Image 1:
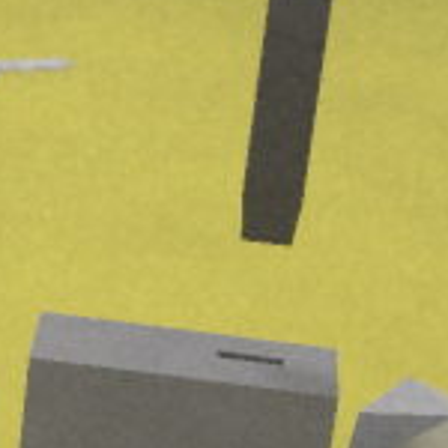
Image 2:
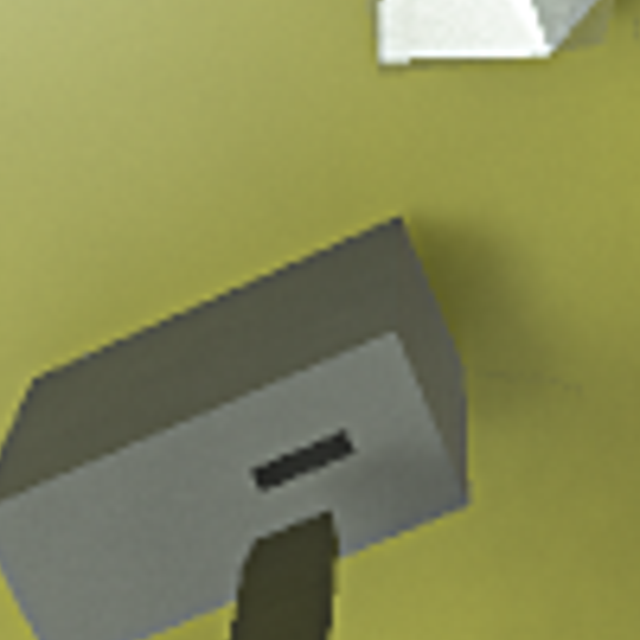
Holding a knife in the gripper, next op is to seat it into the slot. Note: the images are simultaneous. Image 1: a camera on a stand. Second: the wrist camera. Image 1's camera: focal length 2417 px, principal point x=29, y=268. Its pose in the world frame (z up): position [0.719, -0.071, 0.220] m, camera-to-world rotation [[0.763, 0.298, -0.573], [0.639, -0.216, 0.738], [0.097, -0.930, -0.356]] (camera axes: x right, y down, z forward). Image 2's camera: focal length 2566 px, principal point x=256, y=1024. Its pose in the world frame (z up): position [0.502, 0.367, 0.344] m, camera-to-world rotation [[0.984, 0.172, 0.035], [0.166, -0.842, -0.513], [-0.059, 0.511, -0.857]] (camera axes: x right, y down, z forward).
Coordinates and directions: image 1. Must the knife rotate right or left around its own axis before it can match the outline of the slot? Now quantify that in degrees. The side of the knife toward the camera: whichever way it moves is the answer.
0 degrees
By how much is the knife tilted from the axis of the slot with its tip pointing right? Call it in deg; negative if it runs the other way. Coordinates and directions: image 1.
0
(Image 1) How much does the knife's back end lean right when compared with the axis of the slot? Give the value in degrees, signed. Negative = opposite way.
0
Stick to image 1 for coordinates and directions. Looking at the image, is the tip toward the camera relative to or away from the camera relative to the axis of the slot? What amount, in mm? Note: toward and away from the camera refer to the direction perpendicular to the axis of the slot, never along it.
0.0 mm
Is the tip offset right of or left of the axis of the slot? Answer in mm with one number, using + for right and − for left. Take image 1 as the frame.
0.0
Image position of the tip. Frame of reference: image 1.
x=266, y=242
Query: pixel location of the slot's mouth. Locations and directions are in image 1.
x=249, y=358
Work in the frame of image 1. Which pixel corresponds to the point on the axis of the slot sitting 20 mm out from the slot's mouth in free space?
x=264, y=254
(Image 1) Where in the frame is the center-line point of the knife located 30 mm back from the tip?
x=289, y=79
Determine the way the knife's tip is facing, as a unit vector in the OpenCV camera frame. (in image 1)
[-0.10, 0.93, 0.36]
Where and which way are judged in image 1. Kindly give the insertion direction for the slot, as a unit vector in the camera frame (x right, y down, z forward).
[-0.10, 0.93, 0.36]
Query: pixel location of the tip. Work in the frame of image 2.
x=293, y=527
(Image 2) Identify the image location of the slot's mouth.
x=302, y=461
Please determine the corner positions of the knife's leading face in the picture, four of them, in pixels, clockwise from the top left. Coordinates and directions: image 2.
x=255, y=540, x=329, y=508, x=332, y=515, x=258, y=546
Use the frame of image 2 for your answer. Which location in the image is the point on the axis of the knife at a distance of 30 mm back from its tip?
x=279, y=632
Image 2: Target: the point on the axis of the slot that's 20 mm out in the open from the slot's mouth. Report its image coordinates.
x=294, y=520
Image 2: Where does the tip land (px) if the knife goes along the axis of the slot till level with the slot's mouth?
x=302, y=461
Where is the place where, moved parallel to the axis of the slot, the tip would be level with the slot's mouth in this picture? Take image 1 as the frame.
x=249, y=358
